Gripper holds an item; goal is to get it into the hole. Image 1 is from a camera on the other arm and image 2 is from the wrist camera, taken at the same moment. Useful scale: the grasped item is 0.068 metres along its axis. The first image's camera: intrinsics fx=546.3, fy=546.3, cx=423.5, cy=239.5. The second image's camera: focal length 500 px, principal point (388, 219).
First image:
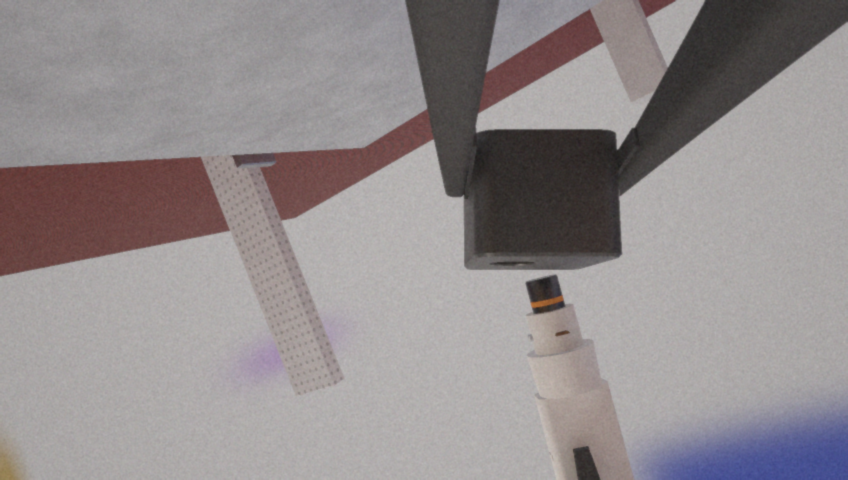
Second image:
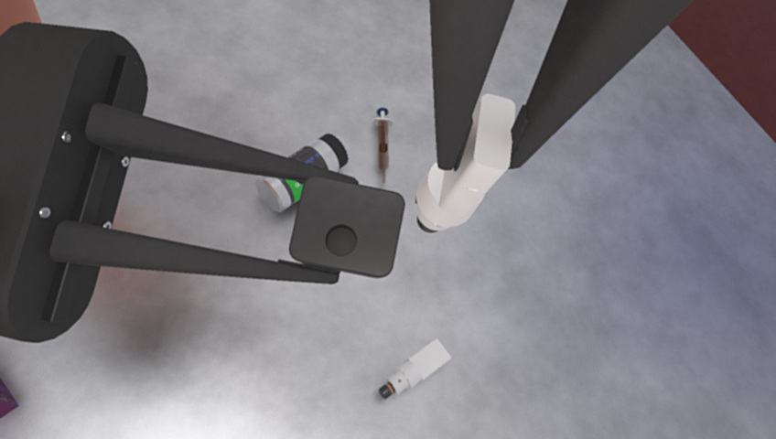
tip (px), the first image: (540, 277)

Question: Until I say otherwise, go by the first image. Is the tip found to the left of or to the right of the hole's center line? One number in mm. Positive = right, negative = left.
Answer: +7.6
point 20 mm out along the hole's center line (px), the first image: (514, 343)
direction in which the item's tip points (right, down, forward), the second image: [-0.18, 0.35, 0.92]
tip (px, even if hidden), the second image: (429, 220)

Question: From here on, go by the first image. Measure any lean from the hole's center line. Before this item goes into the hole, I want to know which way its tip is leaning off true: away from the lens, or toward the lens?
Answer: Toward the lens
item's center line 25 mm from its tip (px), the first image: (561, 356)
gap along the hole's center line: 1.6 mm
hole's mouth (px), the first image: (512, 263)
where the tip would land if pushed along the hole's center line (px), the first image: (540, 272)
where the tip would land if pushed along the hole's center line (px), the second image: (428, 221)

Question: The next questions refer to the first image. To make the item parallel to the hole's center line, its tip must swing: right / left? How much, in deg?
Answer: right, 13°

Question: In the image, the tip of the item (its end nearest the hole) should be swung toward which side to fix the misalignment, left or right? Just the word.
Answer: right
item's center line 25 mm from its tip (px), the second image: (448, 195)
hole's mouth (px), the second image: (341, 239)

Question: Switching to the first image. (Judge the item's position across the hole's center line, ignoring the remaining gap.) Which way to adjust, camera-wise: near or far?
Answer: Near.

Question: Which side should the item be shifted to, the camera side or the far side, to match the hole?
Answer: The camera side, 33.6 mm.

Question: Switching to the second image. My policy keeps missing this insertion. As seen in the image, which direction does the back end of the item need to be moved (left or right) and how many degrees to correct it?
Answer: Left, 6 degrees

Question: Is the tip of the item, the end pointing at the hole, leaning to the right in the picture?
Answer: No
